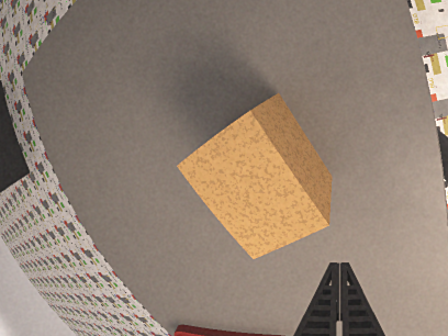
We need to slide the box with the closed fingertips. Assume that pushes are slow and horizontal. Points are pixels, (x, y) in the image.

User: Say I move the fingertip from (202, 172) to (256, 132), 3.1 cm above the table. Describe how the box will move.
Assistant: It slides, and turns clockwise by about 50° (seen from above).

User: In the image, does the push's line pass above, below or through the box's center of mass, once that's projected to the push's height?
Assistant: Above it

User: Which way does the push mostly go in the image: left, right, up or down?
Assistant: right
